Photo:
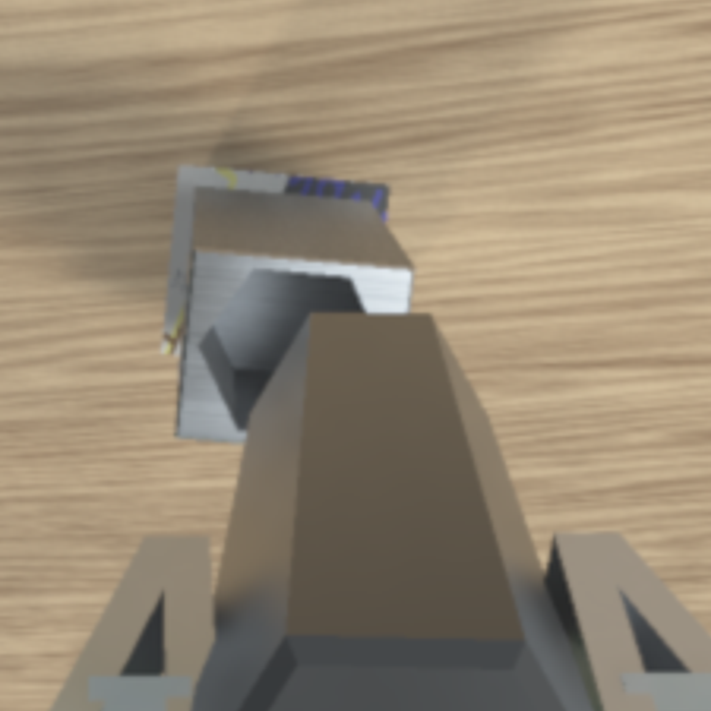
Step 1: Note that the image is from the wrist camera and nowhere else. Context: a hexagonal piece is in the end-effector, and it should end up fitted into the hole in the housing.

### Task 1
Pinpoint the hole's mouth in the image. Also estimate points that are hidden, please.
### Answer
(293, 354)
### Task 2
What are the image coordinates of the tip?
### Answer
(368, 411)
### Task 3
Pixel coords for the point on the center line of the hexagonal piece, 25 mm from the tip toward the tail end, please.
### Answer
(374, 488)
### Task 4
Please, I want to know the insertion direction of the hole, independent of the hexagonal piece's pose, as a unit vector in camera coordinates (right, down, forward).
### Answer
[0.04, -0.25, 0.97]
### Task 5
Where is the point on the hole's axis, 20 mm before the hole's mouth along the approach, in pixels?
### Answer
(302, 396)
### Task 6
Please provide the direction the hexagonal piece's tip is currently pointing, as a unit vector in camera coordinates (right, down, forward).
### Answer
[0.10, -0.24, 0.97]
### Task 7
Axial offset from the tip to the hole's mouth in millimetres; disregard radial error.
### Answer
Unclear when looking along the axis: about 27 to 48 mm. A side view would help.
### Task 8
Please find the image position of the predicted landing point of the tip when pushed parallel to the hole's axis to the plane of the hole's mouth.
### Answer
(333, 315)
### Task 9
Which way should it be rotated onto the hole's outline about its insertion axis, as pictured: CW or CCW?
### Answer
CW
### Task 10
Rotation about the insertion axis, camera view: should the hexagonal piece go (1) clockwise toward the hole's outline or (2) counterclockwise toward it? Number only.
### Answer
1
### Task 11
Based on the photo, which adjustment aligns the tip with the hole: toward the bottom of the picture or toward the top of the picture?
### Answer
Down
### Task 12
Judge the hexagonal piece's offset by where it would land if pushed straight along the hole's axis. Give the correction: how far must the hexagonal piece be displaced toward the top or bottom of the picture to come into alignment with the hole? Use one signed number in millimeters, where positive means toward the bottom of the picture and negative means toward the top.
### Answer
+4.0 mm
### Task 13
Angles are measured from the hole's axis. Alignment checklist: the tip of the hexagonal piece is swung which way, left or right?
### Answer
right
